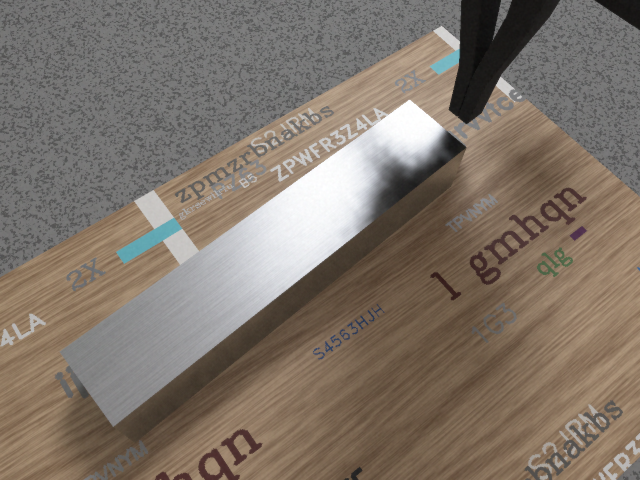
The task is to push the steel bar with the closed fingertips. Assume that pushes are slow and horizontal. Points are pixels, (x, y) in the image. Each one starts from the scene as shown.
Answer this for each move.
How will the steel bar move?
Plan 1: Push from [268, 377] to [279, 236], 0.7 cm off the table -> It slides, and turns clockwise by about 10° (seen from above).
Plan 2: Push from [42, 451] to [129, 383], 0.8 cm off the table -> It slides along with almost no turn.
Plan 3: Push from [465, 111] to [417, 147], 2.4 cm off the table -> It slides along with almost no turn.
